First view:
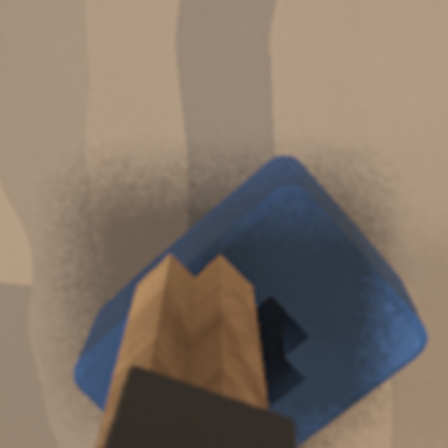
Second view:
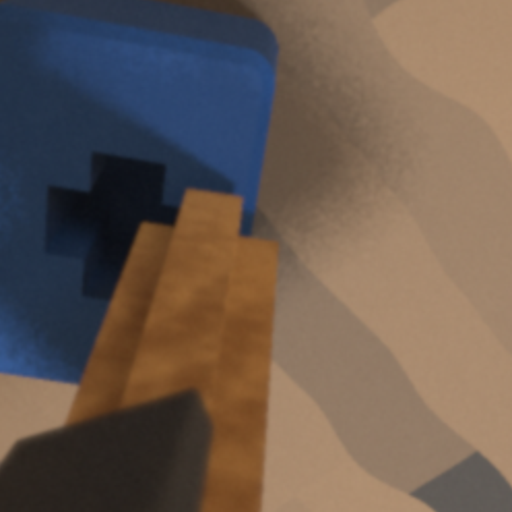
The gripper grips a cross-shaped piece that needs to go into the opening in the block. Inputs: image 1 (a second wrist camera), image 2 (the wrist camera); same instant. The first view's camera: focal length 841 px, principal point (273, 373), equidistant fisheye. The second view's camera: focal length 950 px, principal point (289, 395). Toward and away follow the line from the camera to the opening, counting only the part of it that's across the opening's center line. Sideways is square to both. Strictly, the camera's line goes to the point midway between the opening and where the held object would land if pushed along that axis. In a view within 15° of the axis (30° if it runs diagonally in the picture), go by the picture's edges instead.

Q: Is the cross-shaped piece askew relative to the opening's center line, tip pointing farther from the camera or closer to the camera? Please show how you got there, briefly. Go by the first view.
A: Tip at (194, 308)
20 mm back along its center line: (191, 356)
If it were straight, that would be at (186, 360)
The difference has a component of 4.1 px closer to the camera
At about 6.27 px/mm, that's 4.1 / 6.27 = 0.7 mm
Its tail end leans asin(0.7 / 20) = 2° that way, so its tip points farther from the camera
Answer: Farther
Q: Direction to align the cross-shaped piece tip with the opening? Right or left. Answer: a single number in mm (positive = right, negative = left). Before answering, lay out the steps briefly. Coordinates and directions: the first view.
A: Tip at (194, 308), opening at (243, 354)
Gap along the axis ≈ 2.7 mm
Pushed straight in, it lands at (195, 302)
Its miss has a component of 51.5 px left
Scale that way ≈ 5.84 px/mm
Offset = 51.5 / 5.84 = 8.8 mm
Answer: 8.8
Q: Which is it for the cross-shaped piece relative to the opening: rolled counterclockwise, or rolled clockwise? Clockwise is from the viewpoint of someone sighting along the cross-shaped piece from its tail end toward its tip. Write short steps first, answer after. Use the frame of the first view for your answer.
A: Across its tip, its midline runs from (153, 269) to (234, 346)
Matched to the opening, that would run from (155, 268) to (233, 347)
So it's rolled about 2° counterclockwise
Answer: Counterclockwise
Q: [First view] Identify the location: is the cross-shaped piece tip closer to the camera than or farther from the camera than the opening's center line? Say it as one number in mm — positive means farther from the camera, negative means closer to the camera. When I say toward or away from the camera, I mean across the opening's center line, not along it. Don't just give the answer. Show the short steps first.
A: The first view: tip at (194, 308), opening at (243, 354)
The second view: tip at (208, 257), opening at (122, 232)
Let g be the gap along the axis, d the offset away from the first view's camera, and s the offset to the right in the first view
s ≈ -8.8 mm
In the first view it looks -7.6 mm out along the axis: 0.42 g + 0.9 d + 0.06 s = -7.6
In the second view it looks -2.2 mm out along the axis: 0.38 g - 0.44 d + 0.81 s = -2.2
Solving: g = 2.5 mm, d = -9.0 mm
Answer: -9.0
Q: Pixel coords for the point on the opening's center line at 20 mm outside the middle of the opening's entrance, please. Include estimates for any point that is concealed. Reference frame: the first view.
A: (242, 410)
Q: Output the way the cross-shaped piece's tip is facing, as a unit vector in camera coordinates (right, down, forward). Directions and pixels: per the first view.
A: [-0.06, -0.41, 0.91]
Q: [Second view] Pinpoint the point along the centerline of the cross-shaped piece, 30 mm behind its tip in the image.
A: (185, 364)
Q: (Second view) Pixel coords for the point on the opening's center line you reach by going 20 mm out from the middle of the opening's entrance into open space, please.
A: (96, 288)
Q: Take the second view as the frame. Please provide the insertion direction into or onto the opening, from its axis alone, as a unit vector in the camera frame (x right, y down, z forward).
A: [0.01, -0.49, 0.87]
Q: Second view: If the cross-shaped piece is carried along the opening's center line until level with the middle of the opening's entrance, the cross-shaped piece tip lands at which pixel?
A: (209, 250)
